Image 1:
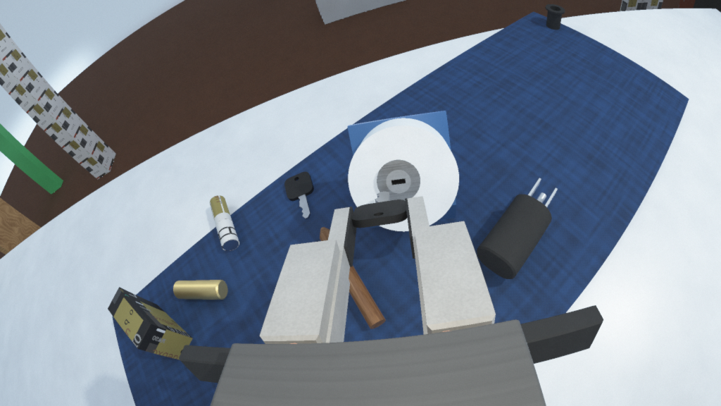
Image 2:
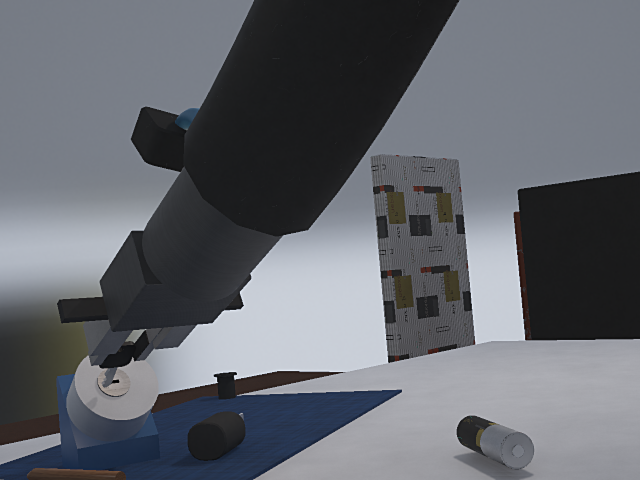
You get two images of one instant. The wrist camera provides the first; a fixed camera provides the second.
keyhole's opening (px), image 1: x=398, y=181
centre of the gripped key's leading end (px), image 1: x=383, y=193
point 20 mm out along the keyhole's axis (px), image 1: x=397, y=195
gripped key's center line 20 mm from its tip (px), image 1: x=381, y=204
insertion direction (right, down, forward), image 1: [0.13, -0.38, 0.92]
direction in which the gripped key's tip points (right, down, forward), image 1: [0.10, -0.27, 0.96]
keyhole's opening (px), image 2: x=114, y=381
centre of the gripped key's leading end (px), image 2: x=104, y=386
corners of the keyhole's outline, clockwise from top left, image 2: x=108, y=380, x=118, y=379, x=119, y=382, x=109, y=384
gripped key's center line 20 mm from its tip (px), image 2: x=112, y=367
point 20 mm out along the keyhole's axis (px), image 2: x=121, y=365
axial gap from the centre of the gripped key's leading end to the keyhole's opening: 3.0 mm
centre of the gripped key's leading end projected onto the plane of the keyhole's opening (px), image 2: x=103, y=388
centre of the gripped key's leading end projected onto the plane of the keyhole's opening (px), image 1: x=383, y=191
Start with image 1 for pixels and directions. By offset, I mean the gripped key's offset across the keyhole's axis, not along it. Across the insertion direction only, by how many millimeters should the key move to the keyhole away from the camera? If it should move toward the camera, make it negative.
-6.5 mm
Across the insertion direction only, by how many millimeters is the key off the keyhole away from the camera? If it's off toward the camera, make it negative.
+6.5 mm
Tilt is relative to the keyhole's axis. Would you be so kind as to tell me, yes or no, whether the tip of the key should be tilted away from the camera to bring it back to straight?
No
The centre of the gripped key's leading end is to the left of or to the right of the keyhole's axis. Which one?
left
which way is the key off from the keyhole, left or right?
left
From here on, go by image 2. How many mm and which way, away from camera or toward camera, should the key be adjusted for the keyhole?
8.3 mm away from the camera.
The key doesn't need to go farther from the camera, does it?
Yes, it does.
